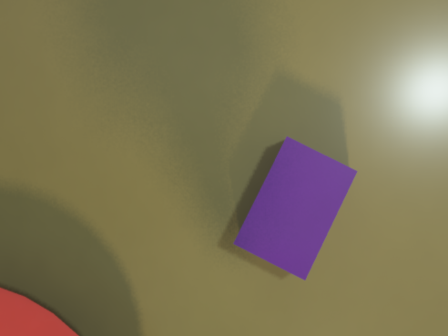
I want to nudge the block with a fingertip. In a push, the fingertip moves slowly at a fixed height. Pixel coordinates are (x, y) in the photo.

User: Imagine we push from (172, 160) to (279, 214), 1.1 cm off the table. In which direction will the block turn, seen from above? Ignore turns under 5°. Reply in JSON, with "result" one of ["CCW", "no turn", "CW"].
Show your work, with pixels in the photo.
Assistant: In the photo, it goes mostly right.
The center of mass is at (295, 204).
The push's line passes below the center of mass.
Pushing right, below the center of mass, turns it counterclockwise.
Answer: {"result": "CCW"}
